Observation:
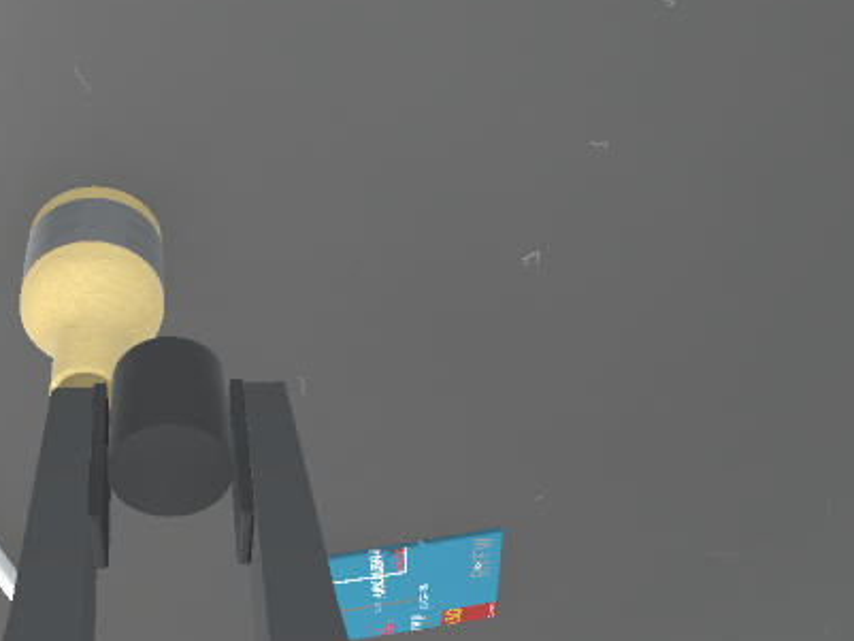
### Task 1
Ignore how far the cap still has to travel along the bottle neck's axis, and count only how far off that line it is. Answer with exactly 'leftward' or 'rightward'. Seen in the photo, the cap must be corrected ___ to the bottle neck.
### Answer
leftward

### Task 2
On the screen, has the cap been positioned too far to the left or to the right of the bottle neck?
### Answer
It has been positioned too far to the right.

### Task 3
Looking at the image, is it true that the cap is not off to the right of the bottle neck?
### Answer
No

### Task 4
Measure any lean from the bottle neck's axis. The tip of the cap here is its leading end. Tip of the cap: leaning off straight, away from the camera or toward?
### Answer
Away

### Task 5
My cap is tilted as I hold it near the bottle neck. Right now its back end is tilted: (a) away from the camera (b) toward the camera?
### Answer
b

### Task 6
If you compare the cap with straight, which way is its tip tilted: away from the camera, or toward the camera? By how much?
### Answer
Away from the camera, 5.3 degrees

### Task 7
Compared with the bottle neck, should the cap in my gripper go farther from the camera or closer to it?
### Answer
It should go farther from the camera.

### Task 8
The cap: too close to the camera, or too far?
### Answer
Too close
